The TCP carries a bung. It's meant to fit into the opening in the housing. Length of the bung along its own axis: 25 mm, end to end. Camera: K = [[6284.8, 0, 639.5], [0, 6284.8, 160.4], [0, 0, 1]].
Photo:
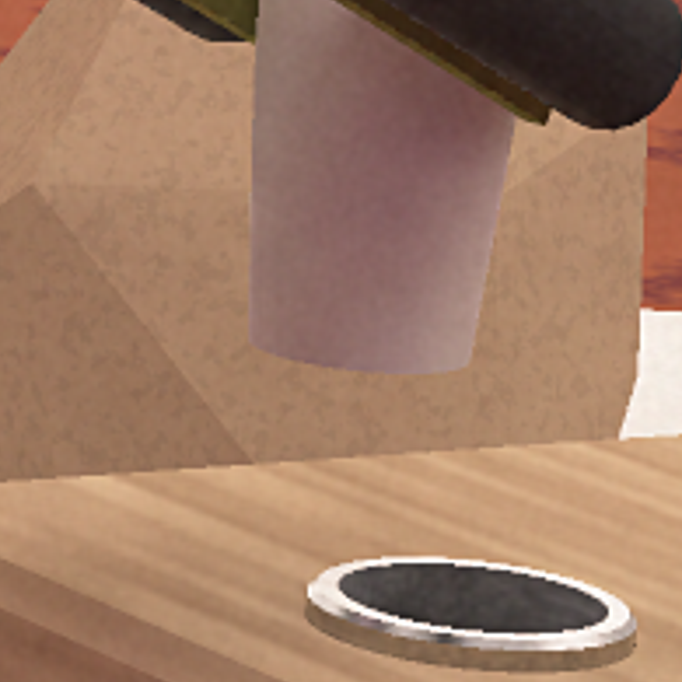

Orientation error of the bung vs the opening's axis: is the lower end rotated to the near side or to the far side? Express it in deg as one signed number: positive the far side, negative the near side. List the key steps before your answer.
If it were straight, the bung would be seen about 78° from end-on
It's seen about 79° from end-on
Its top leans 79 - 78 = 1° to the far side, so its lower end points to the near side
Answer: -1

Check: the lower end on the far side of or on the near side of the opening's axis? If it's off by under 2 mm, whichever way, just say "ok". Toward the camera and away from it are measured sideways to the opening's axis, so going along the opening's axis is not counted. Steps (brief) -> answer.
Lower end at (358, 349), opening at (473, 597)
Gap along the axis ≈ 9.9 mm
Pushed straight in, it lands at (337, 554)
Its miss has a component of 28.6 px to the far side
Scale that way ≈ 5.07 px/mm
Offset = 28.6 / 5.07 = 5.6 mm
Answer: far side
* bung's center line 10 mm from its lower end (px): (381, 139)
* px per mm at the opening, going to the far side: 5.2
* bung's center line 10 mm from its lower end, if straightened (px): (380, 139)
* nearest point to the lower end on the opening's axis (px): (496, 388)
